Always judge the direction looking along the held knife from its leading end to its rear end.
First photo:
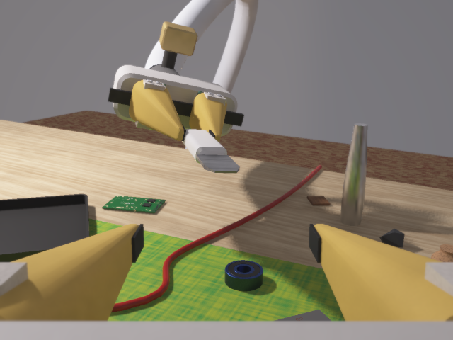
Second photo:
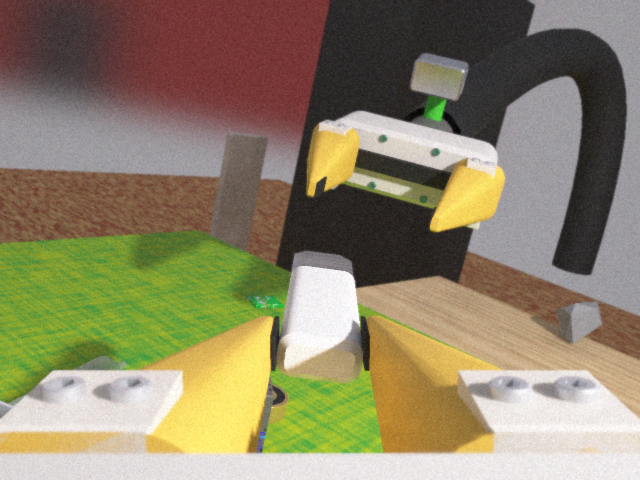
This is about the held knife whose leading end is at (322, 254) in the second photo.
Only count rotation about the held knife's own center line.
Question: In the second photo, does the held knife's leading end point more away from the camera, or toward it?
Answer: away
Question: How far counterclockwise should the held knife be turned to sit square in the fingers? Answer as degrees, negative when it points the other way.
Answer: -8
